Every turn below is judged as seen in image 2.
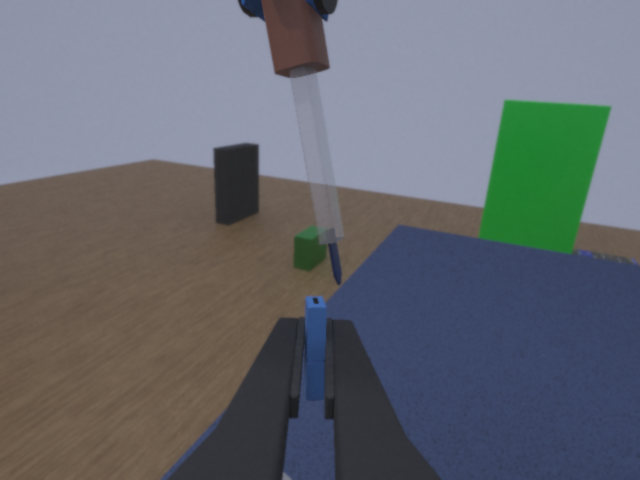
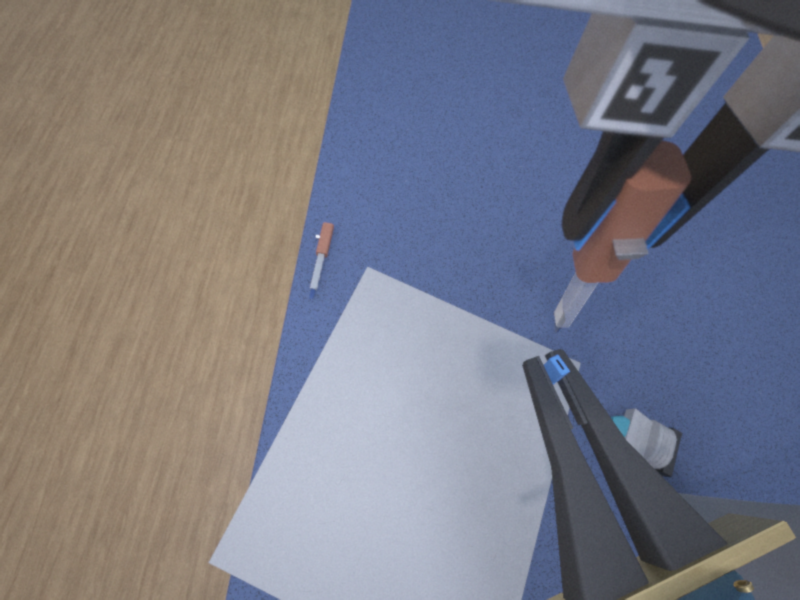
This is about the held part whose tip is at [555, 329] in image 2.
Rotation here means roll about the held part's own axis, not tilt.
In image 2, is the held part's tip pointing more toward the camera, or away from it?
Away
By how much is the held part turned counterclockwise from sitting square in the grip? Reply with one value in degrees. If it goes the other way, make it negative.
1
